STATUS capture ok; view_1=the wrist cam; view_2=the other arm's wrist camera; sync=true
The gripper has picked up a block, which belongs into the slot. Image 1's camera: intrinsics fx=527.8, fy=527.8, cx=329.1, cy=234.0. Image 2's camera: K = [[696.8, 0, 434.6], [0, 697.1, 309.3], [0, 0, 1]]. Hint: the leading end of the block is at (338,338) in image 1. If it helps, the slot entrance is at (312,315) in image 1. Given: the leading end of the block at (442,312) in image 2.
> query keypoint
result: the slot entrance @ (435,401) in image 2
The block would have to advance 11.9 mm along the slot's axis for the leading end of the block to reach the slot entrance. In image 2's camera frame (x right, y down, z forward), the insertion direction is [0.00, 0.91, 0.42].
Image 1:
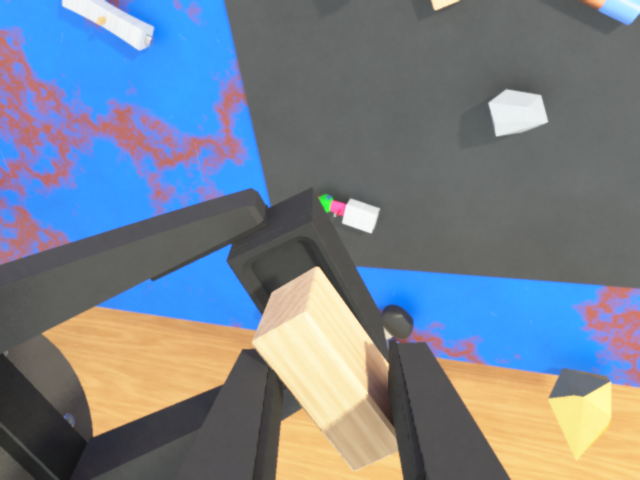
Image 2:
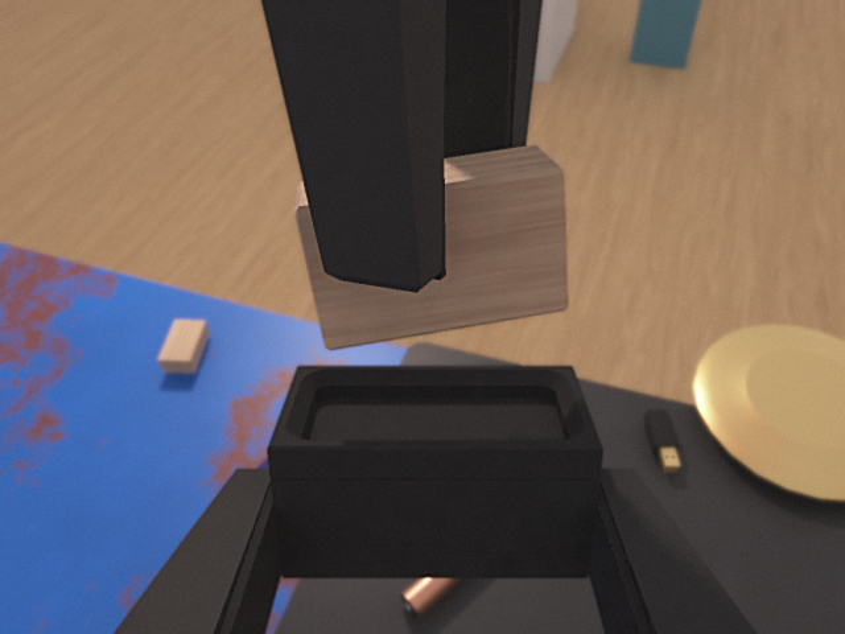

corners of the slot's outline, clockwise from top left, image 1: (246,267), (305,241), (372,358), (319,380)
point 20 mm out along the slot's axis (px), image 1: (312,367)
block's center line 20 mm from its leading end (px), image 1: (331,393)
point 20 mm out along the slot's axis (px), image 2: (435,277)
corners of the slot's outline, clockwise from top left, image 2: (315,375), (554,375), (572,431), (297,431)
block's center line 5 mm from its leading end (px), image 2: (439,282)
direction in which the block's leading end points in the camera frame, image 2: [0.12, 0.88, 0.47]
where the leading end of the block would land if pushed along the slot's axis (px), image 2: (442,381)
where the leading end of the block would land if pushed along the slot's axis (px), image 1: (336,309)
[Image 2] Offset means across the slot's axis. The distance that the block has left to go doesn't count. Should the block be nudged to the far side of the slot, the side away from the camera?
No
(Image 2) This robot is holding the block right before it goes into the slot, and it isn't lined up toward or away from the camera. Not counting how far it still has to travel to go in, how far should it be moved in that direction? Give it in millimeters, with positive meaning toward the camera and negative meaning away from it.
+6 mm
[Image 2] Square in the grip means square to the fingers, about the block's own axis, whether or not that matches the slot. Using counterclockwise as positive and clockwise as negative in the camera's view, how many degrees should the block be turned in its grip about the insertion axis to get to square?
-31.6°
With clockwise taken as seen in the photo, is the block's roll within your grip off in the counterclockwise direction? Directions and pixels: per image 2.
Yes
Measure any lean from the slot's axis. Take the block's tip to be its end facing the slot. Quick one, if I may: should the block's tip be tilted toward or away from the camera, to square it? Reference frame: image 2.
Toward
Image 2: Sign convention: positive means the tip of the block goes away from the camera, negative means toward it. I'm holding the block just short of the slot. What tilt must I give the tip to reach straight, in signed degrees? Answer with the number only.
-3.3
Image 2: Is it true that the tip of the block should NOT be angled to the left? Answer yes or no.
no
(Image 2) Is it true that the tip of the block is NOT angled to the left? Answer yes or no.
yes
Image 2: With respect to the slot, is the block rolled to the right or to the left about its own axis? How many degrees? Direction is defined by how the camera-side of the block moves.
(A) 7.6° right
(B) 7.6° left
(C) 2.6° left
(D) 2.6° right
A
